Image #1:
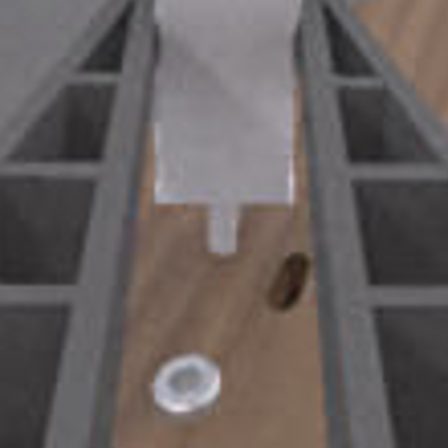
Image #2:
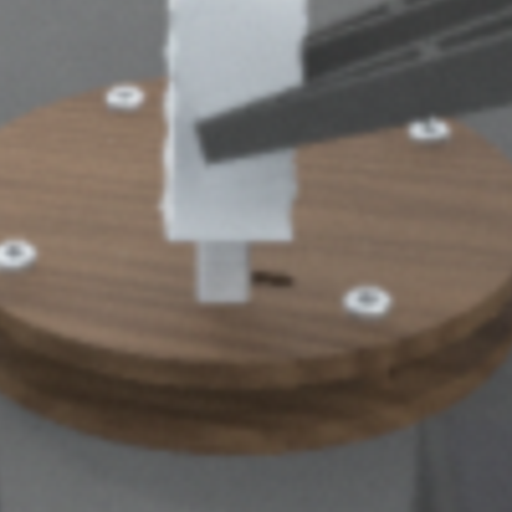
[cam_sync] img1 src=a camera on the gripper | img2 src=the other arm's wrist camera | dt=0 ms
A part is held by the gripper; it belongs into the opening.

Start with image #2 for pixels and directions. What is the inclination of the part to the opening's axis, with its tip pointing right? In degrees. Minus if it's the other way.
-2
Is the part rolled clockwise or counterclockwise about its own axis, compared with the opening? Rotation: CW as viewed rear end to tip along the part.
Counterclockwise
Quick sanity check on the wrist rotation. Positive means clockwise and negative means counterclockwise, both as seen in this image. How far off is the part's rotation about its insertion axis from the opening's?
-20°
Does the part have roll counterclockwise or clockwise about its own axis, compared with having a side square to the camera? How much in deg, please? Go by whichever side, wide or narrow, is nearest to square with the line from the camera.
Unclear from this view: probably between 16° clockwise and 29° counterclockwise. I'd look again from closer, or from another side.
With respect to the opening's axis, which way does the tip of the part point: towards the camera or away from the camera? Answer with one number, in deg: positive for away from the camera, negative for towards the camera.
-8
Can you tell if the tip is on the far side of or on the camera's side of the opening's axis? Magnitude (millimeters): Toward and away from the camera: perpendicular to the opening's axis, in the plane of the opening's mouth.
Camera's side, 7.1 mm
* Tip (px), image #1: (223, 229)
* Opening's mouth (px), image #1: (289, 281)
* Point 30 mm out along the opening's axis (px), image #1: (252, 12)
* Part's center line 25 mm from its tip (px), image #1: (227, 19)
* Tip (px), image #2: (222, 298)
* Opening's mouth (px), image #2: (267, 278)
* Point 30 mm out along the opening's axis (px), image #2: (270, 73)
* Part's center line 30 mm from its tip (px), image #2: (232, 76)
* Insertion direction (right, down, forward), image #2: [0.01, 0.83, 0.55]
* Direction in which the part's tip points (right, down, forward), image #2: [-0.04, 0.90, 0.43]
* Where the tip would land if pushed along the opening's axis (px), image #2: (222, 305)
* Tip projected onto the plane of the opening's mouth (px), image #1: (224, 238)
